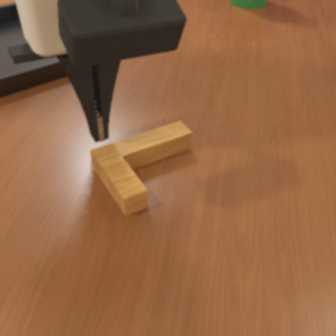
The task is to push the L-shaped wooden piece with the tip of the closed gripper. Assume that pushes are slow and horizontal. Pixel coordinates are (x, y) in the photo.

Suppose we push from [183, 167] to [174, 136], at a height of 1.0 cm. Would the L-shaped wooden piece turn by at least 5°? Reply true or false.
true

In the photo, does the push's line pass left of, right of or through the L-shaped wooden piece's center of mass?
Right of it

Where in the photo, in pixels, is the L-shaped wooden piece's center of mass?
[137, 160]
